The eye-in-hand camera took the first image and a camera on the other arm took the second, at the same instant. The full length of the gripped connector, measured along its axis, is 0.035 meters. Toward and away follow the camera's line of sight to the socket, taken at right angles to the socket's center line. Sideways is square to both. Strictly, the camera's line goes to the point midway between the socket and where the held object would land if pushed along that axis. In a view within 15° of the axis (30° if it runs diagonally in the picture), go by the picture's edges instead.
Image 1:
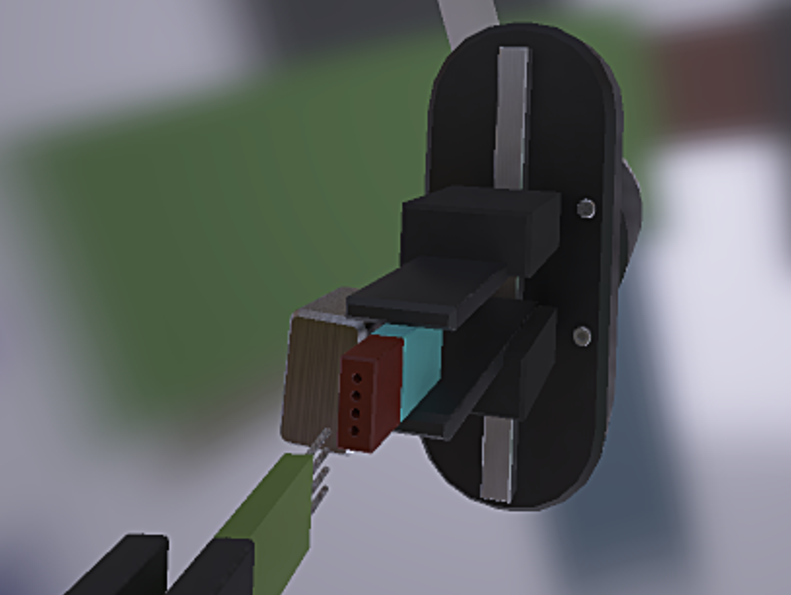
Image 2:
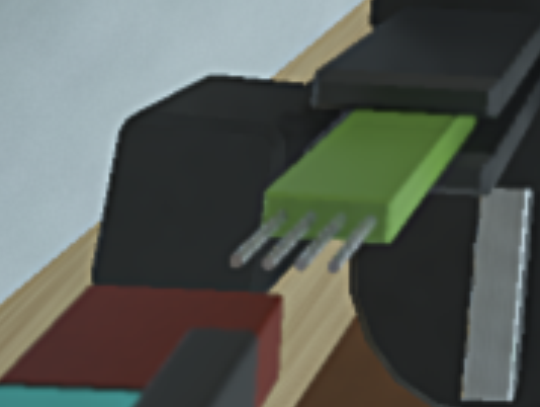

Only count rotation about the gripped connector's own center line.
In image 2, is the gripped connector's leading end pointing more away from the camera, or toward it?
Toward
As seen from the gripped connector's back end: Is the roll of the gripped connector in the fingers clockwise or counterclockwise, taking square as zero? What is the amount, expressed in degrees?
0°
